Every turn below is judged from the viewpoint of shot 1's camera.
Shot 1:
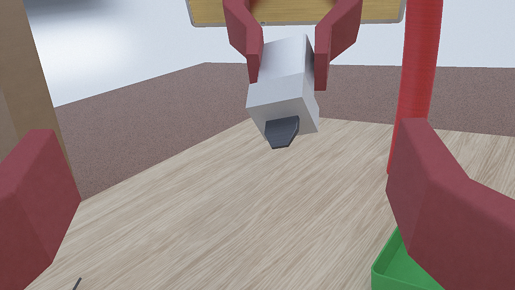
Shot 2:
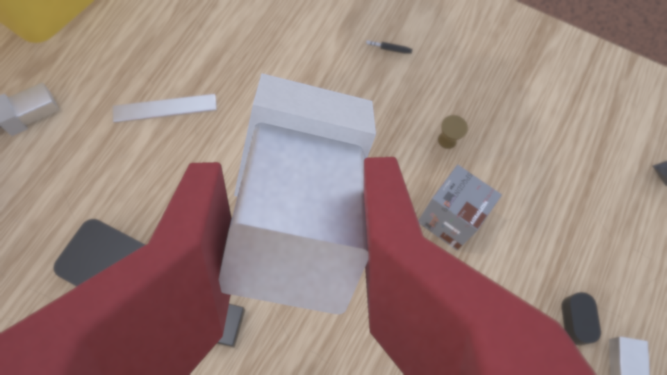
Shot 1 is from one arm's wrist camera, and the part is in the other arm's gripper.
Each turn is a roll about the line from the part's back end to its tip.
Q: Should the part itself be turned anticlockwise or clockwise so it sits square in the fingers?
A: clockwise
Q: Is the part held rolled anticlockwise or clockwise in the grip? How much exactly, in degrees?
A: anticlockwise, 17°
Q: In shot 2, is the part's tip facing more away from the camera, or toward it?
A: away
